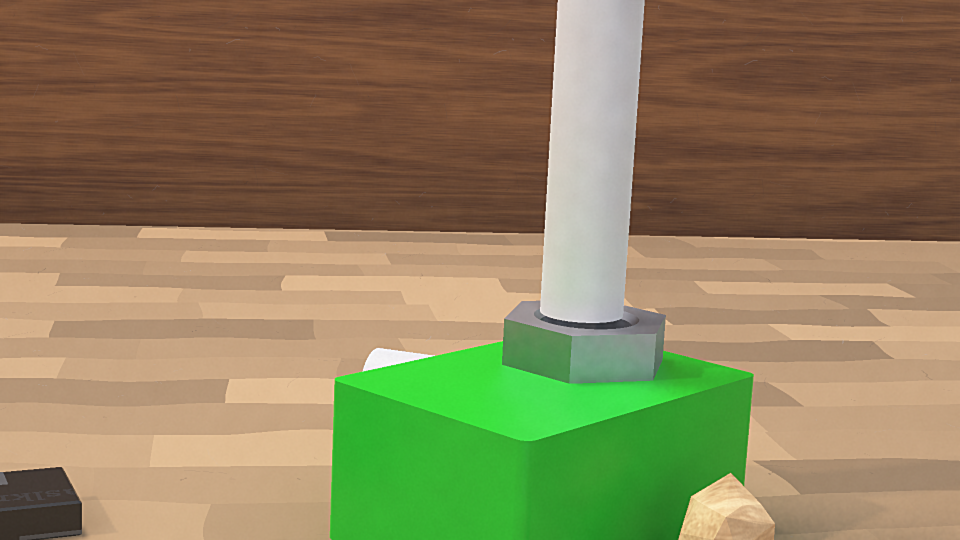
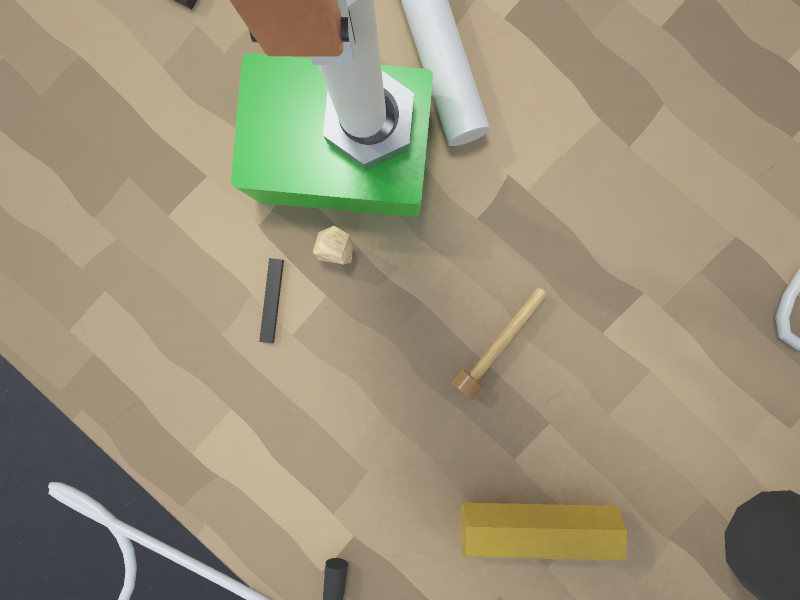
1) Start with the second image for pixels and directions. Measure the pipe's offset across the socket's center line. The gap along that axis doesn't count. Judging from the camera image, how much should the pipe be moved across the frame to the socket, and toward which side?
2.8 mm toward the right
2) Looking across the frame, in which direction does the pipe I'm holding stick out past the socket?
To the left.
